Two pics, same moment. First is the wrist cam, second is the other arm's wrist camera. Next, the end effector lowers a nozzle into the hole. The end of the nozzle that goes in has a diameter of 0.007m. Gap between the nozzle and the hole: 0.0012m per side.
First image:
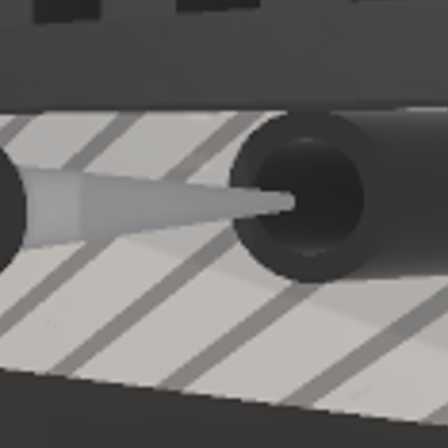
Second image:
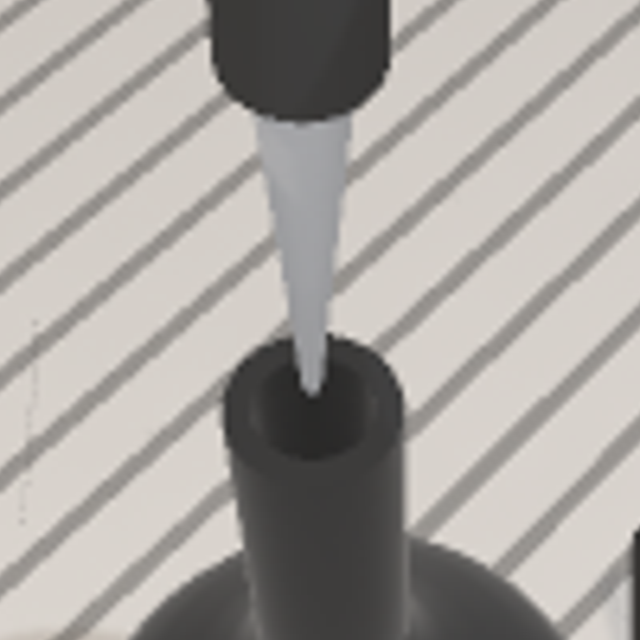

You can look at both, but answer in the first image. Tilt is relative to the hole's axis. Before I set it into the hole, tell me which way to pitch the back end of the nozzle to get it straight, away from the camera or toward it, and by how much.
Toward the camera by 2°

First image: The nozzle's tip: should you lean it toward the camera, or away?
away
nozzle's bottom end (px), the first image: (286, 201)
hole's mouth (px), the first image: (307, 196)
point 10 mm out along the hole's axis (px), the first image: (227, 198)
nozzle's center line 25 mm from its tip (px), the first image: (65, 207)
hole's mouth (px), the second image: (313, 408)
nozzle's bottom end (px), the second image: (311, 385)
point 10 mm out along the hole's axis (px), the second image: (305, 331)
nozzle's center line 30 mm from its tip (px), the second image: (302, 111)
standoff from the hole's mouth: 2.5 mm
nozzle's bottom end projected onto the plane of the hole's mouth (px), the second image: (313, 403)
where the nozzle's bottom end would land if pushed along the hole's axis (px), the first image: (305, 201)
